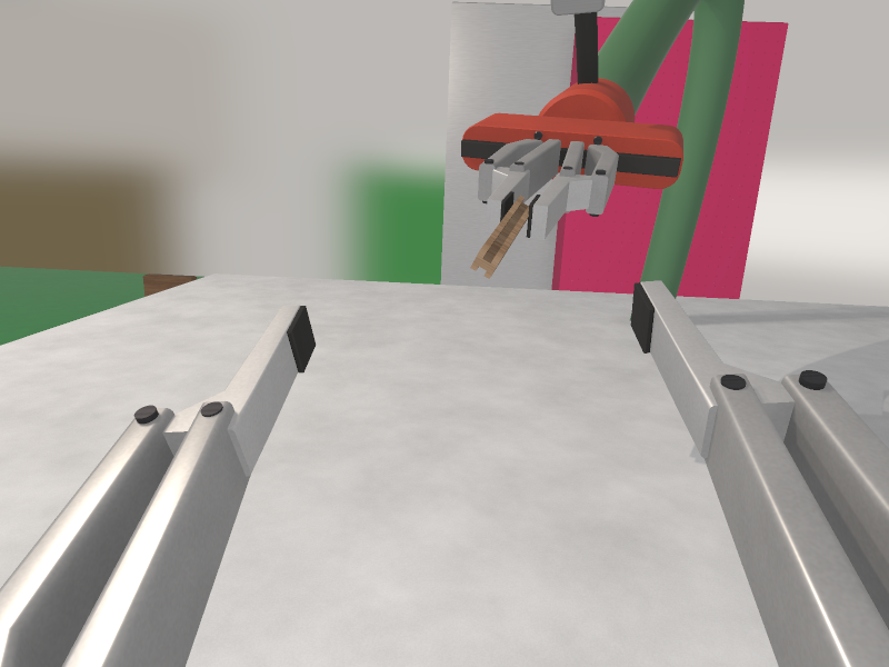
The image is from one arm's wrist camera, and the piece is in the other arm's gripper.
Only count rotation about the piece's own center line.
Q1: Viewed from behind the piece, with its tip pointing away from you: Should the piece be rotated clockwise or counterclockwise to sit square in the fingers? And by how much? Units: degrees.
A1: 24° clockwise
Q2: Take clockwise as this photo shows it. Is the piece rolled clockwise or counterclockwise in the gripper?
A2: Clockwise
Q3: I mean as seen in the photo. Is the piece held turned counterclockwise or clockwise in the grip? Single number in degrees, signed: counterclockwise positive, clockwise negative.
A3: -24
